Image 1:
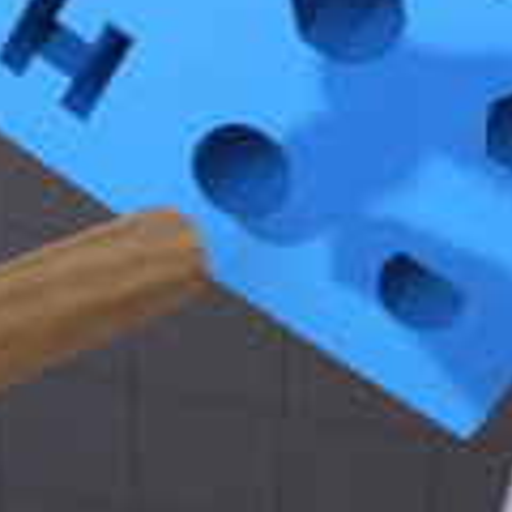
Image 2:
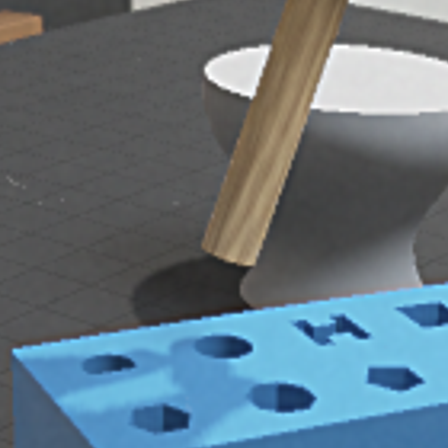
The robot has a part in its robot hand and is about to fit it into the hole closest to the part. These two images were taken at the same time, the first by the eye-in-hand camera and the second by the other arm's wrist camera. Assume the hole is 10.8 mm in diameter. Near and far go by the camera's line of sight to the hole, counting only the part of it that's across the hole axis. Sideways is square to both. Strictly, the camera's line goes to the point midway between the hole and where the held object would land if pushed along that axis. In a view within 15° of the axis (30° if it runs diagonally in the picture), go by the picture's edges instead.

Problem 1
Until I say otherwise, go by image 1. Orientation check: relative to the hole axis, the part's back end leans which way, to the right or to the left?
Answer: Left
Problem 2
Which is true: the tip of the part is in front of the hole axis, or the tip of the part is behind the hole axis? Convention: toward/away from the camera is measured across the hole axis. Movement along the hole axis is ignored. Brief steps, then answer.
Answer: Image 1: tip at [164, 255], hole at [241, 171]
Image 2: tip at [228, 254], hole at [223, 346]
Let g be the gap along the axis, d the offset away from image 1's camera, and s the offset to the right in image 1
s ≈ -1.9 mm
In image 1 it looks 10.9 mm out along the axis: 0.5 g + 0.86 d + 0.01 s = 10.9
In image 2 it looks 16.3 mm out along the axis: 0.91 g + 0.36 d - 0.18 s = 16.3
Solving: g = 16.3 mm, d = 3.2 mm
=> Behind
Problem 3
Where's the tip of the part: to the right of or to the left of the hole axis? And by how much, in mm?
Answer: Left, 1.9 mm
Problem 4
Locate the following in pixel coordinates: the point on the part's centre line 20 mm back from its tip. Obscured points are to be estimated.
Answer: [39, 309]
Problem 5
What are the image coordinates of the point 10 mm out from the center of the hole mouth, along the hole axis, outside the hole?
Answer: [214, 214]
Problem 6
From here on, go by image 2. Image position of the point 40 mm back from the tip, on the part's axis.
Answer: [302, 42]
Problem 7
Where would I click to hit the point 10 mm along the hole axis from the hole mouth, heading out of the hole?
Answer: [225, 294]
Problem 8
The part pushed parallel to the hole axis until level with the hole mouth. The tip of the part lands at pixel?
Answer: [225, 338]
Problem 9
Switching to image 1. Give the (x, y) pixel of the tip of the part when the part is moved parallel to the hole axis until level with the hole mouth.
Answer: [211, 184]
